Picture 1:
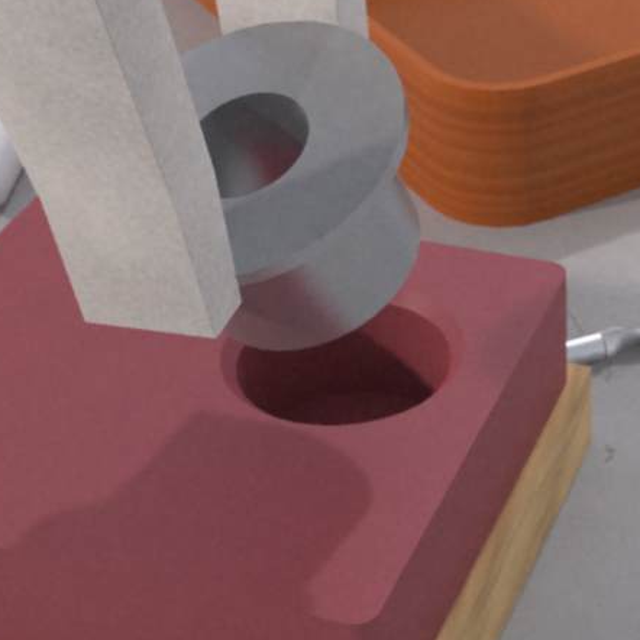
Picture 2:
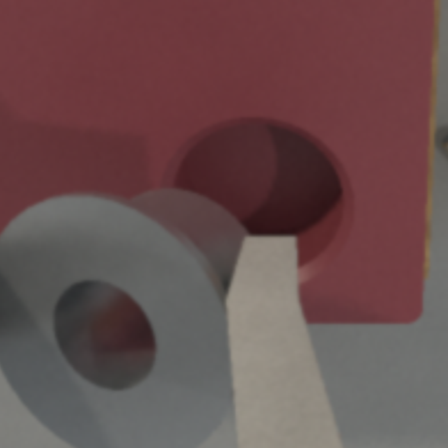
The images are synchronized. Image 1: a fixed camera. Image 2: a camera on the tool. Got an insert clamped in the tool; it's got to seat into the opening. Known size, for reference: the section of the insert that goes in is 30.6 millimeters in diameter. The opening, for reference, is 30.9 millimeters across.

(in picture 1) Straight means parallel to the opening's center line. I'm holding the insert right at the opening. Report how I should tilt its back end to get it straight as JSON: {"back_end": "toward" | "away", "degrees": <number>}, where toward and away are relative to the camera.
{"back_end": "away", "degrees": 15}
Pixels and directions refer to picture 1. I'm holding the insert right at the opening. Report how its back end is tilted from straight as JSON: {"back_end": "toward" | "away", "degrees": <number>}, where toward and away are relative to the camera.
{"back_end": "toward", "degrees": 15}
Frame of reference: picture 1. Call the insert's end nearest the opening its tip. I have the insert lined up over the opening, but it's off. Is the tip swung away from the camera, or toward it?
Away from the camera.
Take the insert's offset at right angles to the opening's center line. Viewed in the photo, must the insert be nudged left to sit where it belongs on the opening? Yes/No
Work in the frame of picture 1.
No
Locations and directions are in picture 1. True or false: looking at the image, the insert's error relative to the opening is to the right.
False
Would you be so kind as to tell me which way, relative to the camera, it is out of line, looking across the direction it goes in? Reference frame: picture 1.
Toward the camera
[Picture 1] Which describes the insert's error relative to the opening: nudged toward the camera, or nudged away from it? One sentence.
It's nudged toward the camera.
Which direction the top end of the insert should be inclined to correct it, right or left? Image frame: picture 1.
It should be inclined to the right.
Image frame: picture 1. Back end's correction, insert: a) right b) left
a
